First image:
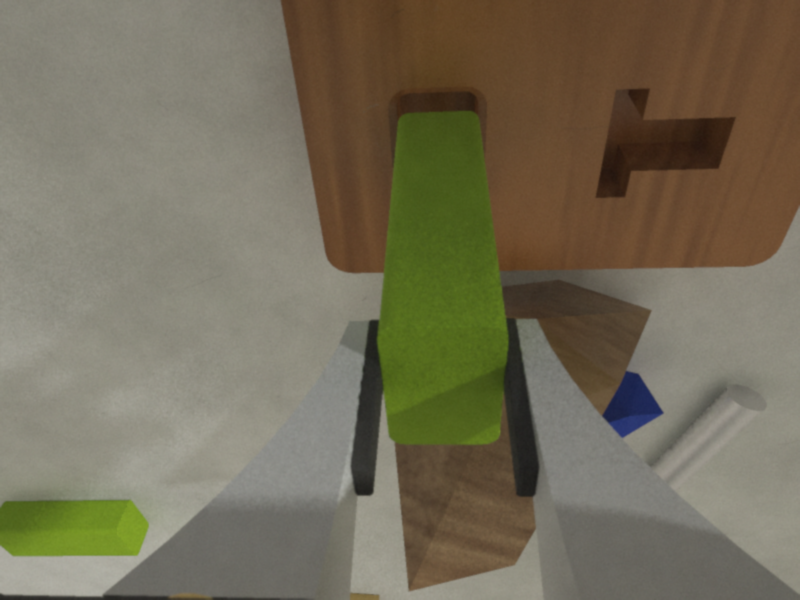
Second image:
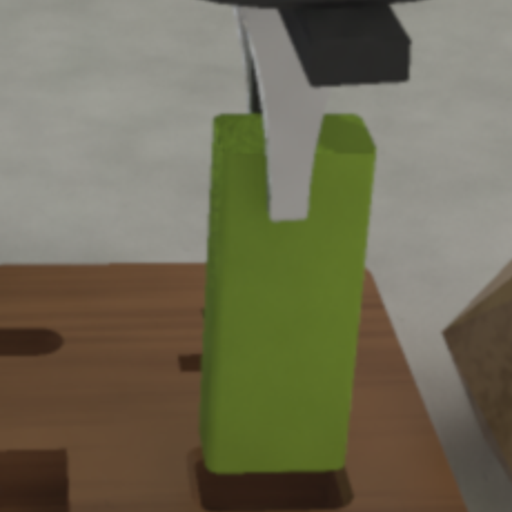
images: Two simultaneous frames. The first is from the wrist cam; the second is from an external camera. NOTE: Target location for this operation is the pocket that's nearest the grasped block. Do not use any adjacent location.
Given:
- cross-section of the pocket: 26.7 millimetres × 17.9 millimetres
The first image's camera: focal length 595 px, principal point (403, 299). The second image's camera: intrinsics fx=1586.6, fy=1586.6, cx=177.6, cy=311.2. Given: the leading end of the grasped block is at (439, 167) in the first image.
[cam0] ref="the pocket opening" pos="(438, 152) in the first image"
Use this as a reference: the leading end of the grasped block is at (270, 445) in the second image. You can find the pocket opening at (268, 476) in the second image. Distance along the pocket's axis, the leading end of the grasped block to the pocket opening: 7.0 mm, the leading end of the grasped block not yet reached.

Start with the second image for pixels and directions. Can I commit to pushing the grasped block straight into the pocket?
Yes. It's lined up and straight, so slide it straight in.
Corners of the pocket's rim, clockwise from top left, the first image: (395, 97), (479, 94), (475, 201), (402, 202)
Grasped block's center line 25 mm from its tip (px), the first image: (440, 234)
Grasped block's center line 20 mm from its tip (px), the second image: (277, 353)
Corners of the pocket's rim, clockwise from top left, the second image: (193, 450), (330, 447), (346, 503), (202, 507)
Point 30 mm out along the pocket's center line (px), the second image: (279, 339)
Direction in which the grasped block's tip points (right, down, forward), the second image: [-0.03, 0.87, 0.49]
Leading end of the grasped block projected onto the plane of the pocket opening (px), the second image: (268, 475)
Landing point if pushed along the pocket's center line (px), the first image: (439, 152)

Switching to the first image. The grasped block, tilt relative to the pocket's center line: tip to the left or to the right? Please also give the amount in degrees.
0°
